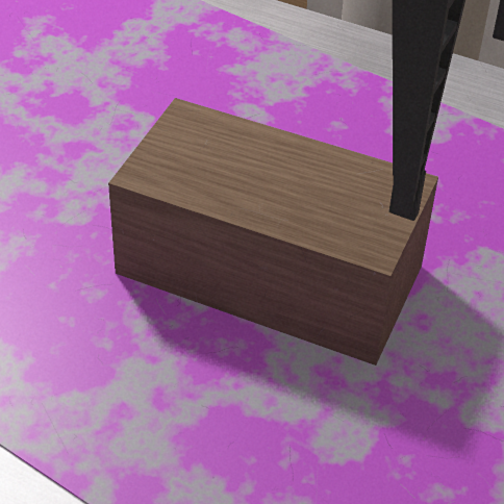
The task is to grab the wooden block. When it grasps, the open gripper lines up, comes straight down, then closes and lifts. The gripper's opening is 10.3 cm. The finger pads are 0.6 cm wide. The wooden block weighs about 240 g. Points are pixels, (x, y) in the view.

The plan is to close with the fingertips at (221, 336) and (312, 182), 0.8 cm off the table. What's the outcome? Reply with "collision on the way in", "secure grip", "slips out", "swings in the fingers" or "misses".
secure grip
